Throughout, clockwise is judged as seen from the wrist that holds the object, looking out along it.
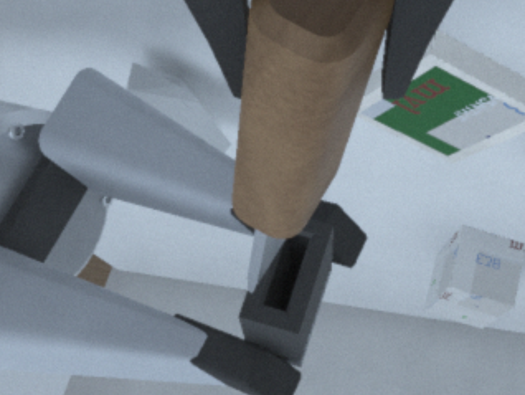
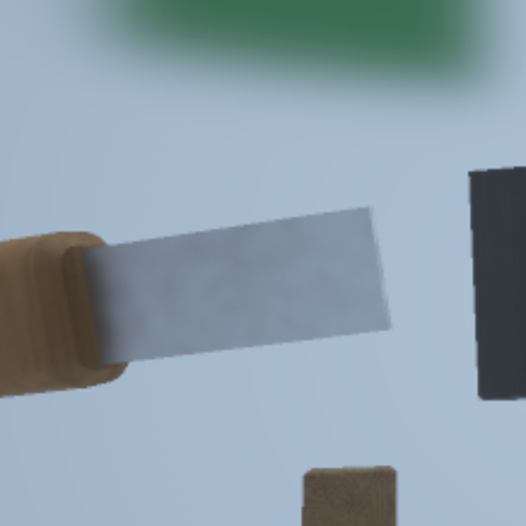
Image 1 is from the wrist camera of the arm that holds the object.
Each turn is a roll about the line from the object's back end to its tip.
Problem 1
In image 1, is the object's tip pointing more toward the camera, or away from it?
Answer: away
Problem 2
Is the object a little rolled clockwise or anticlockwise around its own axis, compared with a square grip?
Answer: clockwise
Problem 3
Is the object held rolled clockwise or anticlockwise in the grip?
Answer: clockwise
